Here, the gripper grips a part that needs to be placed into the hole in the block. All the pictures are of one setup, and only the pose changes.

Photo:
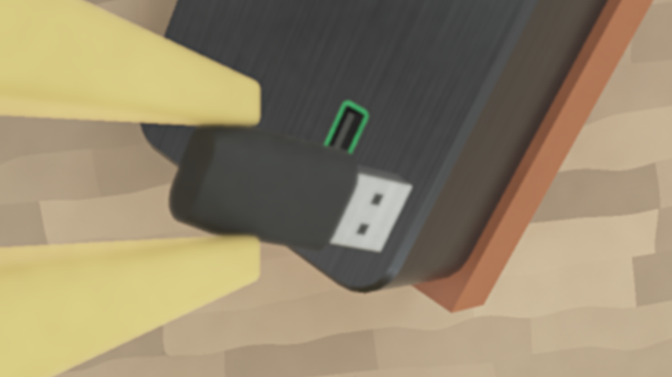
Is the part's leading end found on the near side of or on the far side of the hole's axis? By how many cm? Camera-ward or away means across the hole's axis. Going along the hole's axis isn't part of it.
near side, 2.5 cm

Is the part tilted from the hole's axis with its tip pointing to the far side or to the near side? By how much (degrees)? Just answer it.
near side, 18 degrees

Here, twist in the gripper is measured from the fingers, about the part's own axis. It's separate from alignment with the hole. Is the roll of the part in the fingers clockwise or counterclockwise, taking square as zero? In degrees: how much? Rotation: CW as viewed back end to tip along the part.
clockwise, 26 degrees

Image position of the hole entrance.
(343, 137)

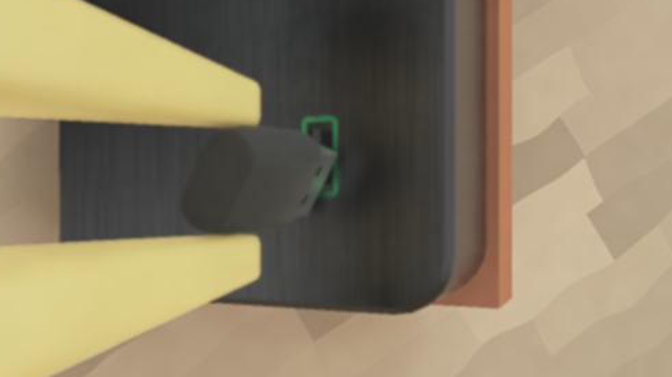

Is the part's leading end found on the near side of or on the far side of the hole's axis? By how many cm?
0.0 cm

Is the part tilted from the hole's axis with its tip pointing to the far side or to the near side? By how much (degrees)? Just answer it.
0 degrees

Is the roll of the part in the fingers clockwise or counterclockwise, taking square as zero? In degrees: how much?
clockwise, 28 degrees

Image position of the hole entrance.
(319, 156)

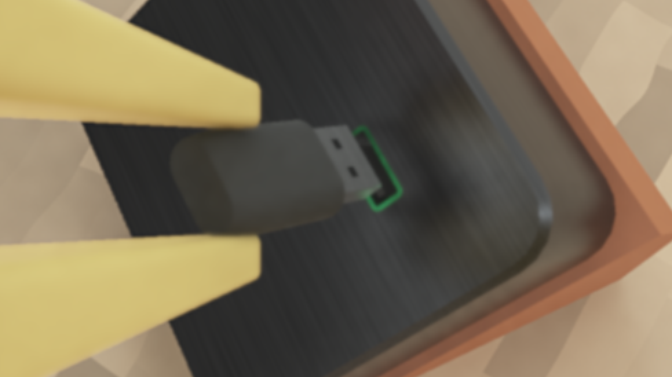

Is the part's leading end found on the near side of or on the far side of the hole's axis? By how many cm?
far side, 0.1 cm

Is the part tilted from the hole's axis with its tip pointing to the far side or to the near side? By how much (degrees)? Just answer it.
near side, 3 degrees

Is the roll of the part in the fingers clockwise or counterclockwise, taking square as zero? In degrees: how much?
counterclockwise, 31 degrees

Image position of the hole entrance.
(369, 168)

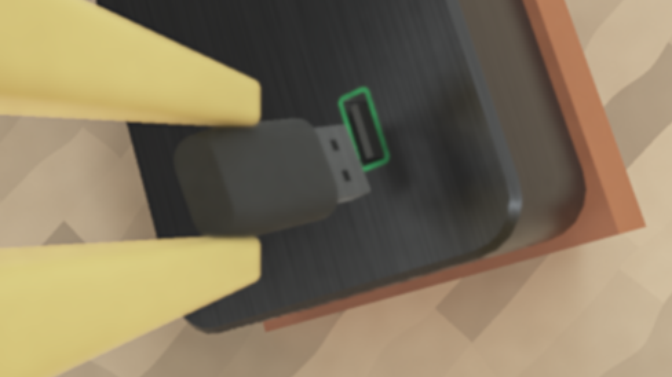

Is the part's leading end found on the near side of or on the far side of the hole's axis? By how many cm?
near side, 0.2 cm

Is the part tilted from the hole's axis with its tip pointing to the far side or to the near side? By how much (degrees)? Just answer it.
0 degrees

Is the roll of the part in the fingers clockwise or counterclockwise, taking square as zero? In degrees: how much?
counterclockwise, 21 degrees

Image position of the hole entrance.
(363, 129)

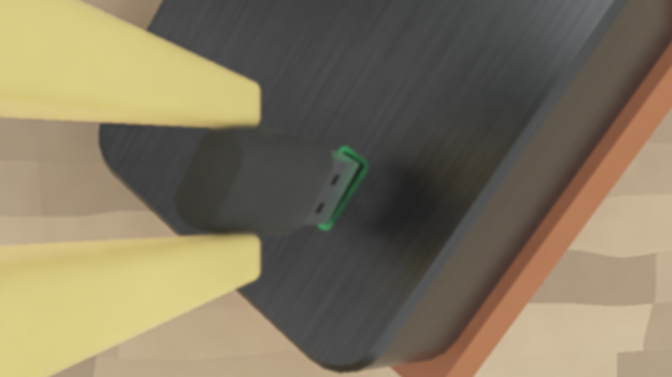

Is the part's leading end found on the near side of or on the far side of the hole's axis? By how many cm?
0.0 cm

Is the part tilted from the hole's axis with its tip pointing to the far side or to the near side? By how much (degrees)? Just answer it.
far side, 3 degrees

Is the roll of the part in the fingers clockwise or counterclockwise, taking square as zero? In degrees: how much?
clockwise, 30 degrees

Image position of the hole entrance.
(335, 188)

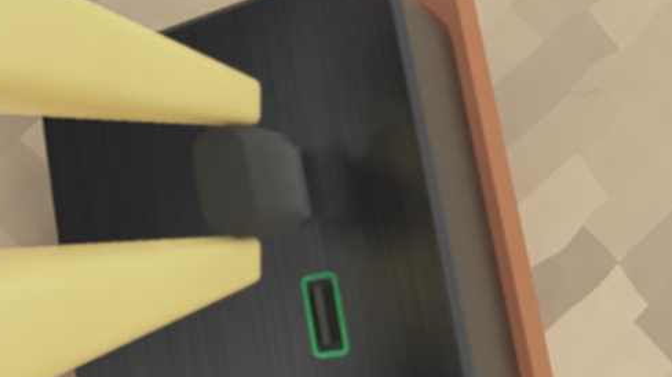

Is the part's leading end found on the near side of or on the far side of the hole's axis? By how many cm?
far side, 0.5 cm

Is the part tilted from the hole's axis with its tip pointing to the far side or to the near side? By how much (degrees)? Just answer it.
far side, 11 degrees

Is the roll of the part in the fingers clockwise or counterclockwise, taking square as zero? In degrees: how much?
counterclockwise, 11 degrees

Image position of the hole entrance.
(324, 315)

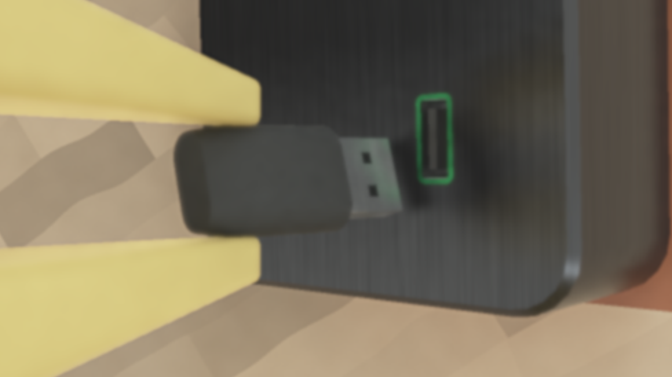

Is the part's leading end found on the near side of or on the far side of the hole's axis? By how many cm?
far side, 0.7 cm

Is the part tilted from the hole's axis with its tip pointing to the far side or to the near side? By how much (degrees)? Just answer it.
near side, 8 degrees

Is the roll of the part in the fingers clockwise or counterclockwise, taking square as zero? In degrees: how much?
counterclockwise, 15 degrees

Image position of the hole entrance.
(434, 138)

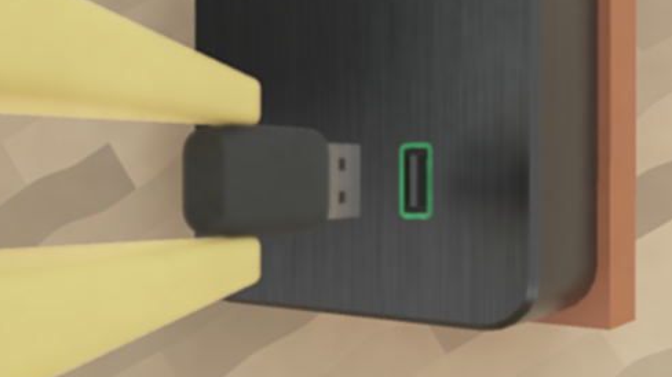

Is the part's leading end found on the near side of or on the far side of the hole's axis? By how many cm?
0.0 cm

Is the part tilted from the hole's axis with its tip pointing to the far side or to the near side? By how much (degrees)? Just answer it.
0 degrees

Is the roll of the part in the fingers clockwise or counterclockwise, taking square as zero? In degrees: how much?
0 degrees

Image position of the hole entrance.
(415, 180)
